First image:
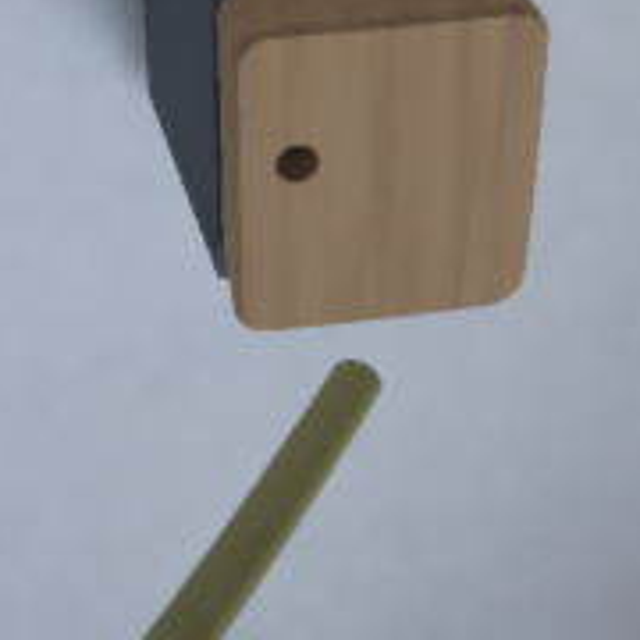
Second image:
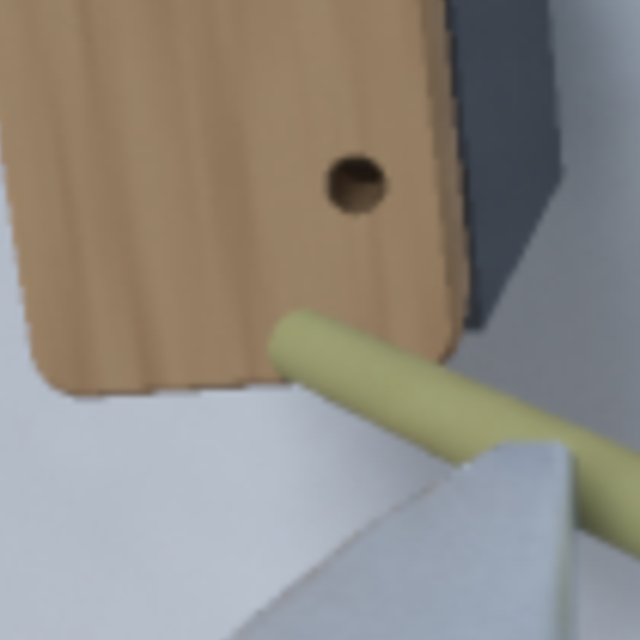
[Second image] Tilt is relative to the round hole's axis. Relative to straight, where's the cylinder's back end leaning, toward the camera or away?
It's leaning toward the camera.
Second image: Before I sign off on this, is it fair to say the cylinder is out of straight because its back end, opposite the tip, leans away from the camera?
No
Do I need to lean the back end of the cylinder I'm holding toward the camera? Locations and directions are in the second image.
No.
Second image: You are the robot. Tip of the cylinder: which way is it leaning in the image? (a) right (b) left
b
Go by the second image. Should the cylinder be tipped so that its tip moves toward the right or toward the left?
Its tip should move toward the right.
